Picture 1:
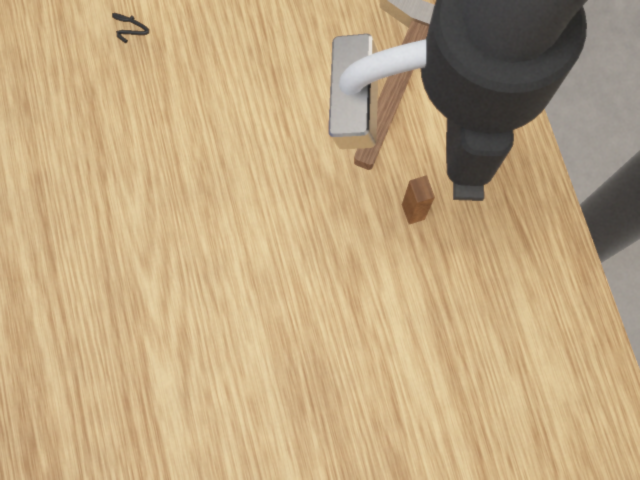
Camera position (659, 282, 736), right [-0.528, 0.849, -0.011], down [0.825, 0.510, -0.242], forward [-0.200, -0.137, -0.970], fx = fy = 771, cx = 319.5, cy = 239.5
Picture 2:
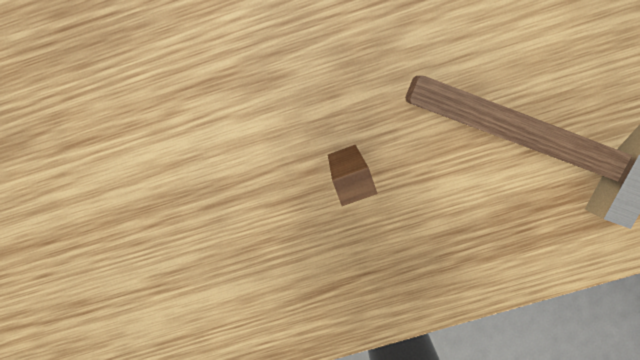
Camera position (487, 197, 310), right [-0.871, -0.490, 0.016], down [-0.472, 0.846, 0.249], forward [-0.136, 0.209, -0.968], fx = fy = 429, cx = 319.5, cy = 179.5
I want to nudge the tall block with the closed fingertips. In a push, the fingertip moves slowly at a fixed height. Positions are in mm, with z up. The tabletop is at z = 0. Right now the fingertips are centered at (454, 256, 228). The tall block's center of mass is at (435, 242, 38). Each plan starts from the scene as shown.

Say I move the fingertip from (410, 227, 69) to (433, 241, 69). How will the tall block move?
It starts to tip over.

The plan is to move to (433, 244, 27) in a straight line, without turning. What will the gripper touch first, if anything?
The tall block

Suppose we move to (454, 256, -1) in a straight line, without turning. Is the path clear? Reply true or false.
false
